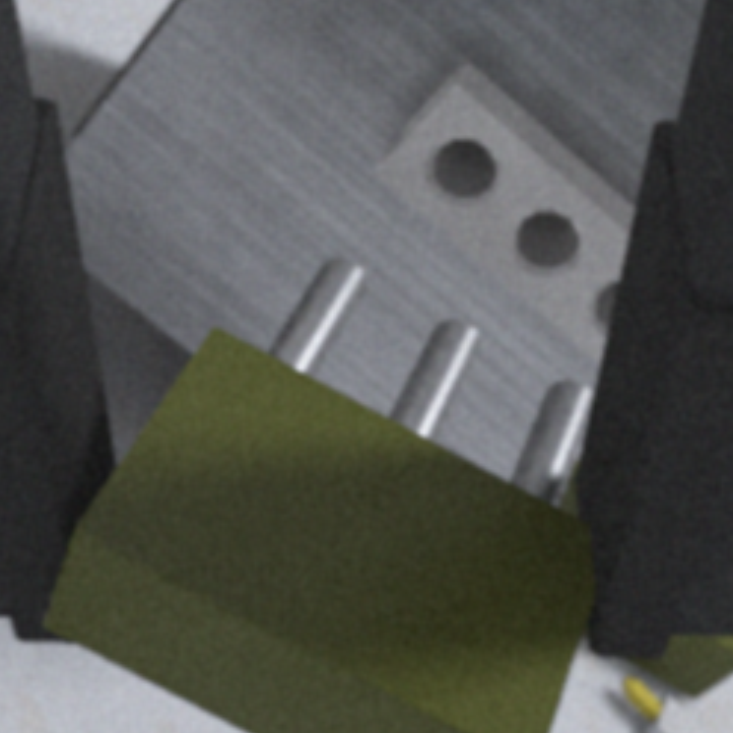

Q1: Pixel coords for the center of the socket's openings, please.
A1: (546, 242)

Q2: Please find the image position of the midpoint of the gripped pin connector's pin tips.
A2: (456, 339)

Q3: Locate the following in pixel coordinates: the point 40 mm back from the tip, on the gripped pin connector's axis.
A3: (302, 652)

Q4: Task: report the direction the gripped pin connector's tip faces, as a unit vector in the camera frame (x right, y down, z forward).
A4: [0.32, -0.64, 0.70]

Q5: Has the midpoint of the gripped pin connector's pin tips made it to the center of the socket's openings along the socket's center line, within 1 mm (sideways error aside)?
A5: no

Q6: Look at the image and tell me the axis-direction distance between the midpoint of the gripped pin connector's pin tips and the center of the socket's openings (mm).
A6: 29 mm

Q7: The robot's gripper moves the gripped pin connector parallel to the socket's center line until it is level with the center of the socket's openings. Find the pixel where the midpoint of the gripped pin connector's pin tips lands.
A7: (499, 203)

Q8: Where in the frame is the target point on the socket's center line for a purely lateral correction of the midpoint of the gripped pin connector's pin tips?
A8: (511, 384)

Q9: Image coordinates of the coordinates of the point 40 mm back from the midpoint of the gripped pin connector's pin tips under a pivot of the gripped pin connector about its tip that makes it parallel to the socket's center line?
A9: (369, 618)

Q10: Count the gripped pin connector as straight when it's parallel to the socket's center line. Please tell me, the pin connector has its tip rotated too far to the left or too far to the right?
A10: Too far to the right.

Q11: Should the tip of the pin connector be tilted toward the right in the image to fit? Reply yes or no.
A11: no

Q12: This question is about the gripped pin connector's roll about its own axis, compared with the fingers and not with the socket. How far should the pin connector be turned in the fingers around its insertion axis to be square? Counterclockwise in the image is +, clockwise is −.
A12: 19°

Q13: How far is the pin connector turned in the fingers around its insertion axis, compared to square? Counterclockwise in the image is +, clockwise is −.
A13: -19°

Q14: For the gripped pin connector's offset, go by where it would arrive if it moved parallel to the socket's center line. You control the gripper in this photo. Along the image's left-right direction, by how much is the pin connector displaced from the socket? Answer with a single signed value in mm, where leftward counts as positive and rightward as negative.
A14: +6 mm

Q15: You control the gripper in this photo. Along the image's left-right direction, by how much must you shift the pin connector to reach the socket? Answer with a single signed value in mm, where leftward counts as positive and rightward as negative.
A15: -6 mm

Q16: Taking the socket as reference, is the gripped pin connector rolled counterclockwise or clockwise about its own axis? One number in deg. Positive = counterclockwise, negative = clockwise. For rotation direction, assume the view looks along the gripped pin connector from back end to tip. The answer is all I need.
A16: 16

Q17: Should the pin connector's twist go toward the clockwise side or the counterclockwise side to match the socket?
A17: clockwise

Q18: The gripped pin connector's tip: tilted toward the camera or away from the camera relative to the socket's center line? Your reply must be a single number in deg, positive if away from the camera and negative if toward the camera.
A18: -8

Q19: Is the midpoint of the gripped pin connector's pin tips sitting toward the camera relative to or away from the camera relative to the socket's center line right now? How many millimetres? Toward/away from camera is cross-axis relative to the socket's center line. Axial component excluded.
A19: toward, 3 mm

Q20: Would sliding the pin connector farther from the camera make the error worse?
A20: No

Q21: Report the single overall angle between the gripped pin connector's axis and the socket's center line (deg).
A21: 10°
